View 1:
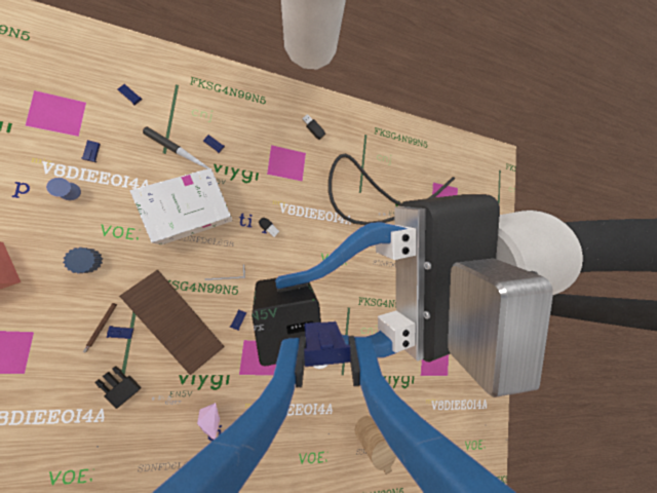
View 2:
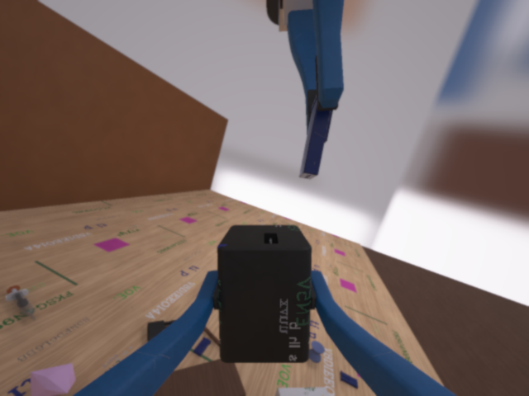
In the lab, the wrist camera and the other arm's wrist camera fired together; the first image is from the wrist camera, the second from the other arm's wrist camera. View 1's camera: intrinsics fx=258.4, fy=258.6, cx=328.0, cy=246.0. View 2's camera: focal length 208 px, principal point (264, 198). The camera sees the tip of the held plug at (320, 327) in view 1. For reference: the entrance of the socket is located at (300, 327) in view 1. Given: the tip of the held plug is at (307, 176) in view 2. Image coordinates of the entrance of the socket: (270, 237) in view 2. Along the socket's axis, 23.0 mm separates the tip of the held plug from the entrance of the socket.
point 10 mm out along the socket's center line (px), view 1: (303, 338)
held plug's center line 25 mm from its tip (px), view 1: (327, 355)
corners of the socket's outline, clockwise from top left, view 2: (264, 233), (276, 233), (279, 243), (264, 243)
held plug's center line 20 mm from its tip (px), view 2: (319, 117)
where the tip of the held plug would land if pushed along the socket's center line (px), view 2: (306, 243)
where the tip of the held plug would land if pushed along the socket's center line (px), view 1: (311, 303)
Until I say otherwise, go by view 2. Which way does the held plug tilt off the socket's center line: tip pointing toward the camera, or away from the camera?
toward
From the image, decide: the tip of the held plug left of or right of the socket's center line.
right
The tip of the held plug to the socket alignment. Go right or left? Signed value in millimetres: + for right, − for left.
-12.6
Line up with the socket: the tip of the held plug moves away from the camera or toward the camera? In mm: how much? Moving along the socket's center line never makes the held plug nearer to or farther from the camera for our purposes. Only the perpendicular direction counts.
away, 5.4 mm
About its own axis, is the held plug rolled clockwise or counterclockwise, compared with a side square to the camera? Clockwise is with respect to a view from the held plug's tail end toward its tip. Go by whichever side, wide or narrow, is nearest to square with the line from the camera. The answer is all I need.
counterclockwise
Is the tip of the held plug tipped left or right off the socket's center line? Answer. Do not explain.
left
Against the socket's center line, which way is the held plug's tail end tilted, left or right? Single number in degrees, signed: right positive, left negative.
10
